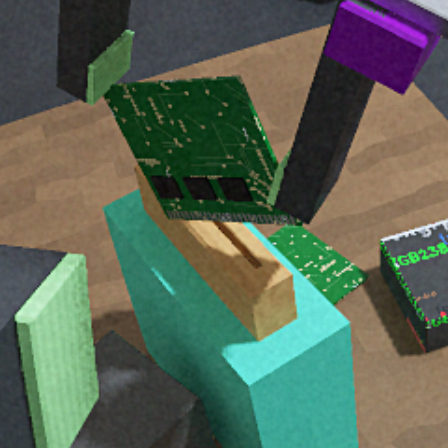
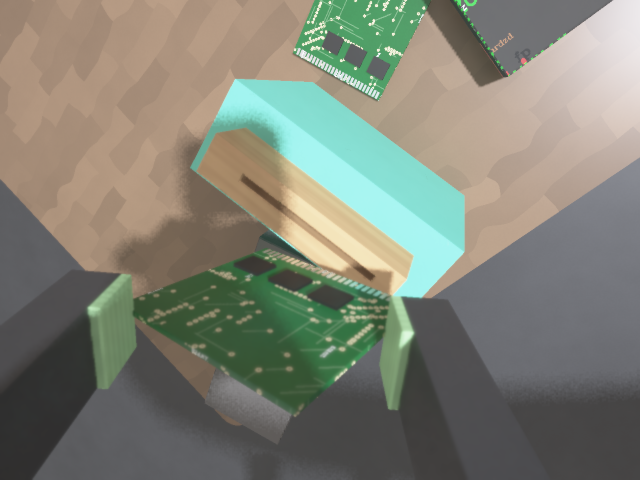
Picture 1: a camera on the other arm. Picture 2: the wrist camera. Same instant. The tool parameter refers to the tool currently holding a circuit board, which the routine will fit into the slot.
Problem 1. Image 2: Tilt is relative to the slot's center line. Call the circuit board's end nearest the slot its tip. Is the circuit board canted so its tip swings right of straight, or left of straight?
Right

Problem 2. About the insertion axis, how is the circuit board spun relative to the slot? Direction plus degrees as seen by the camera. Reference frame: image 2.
CCW 29°

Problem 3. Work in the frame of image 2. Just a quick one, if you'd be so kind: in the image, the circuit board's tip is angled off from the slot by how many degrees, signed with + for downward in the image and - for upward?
+2°

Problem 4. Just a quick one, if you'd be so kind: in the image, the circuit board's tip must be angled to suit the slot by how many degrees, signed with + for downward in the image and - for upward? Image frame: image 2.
-2°

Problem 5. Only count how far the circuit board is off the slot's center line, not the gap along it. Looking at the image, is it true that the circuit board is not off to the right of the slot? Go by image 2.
No

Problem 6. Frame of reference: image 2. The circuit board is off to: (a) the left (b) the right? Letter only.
b

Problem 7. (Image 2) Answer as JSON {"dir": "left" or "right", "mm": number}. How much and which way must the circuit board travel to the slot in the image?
{"dir": "left", "mm": 12.9}

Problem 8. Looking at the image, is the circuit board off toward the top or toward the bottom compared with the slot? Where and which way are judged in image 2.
It's off toward the bottom of the image.
